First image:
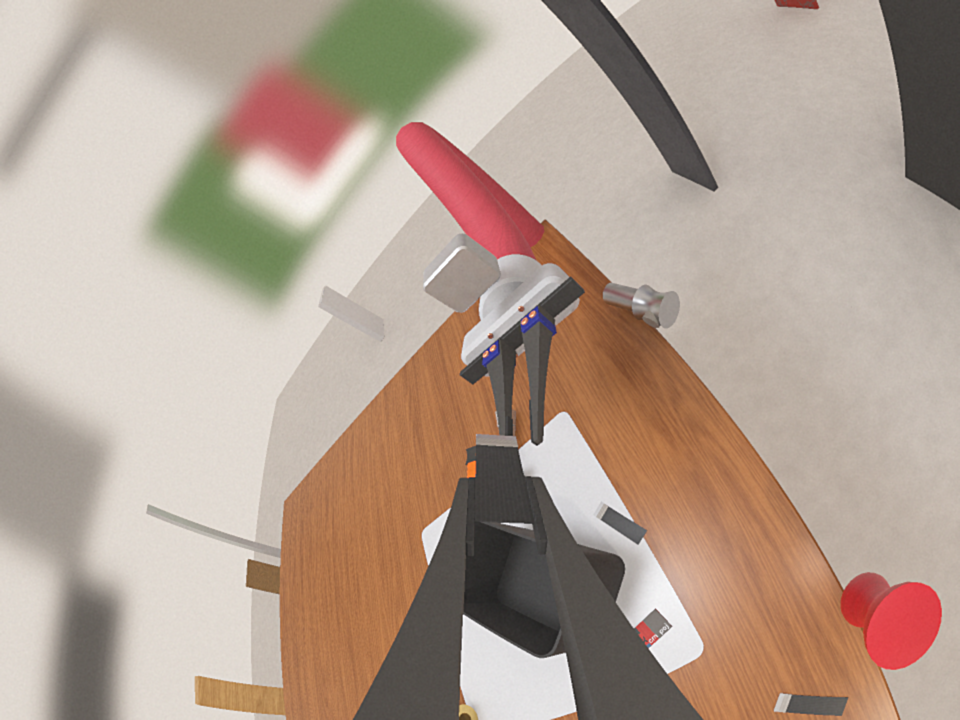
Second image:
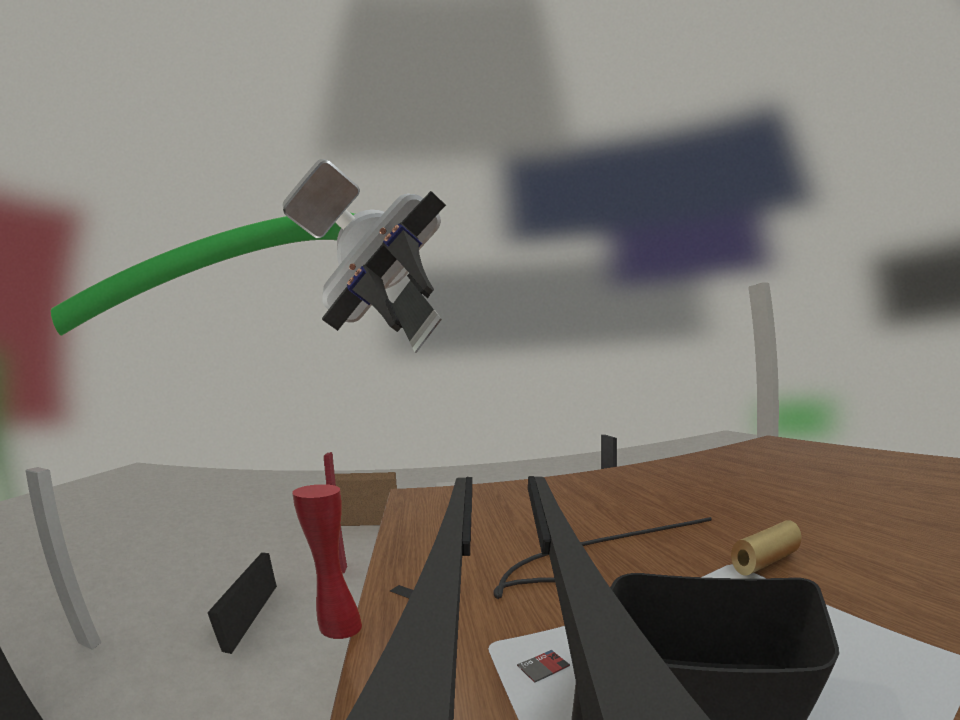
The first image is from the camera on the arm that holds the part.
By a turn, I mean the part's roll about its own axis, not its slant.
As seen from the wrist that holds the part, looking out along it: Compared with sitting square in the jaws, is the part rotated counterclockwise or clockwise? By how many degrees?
Clockwise, 4.3°
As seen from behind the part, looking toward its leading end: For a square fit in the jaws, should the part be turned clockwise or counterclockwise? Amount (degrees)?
Counterclockwise, 4.3°
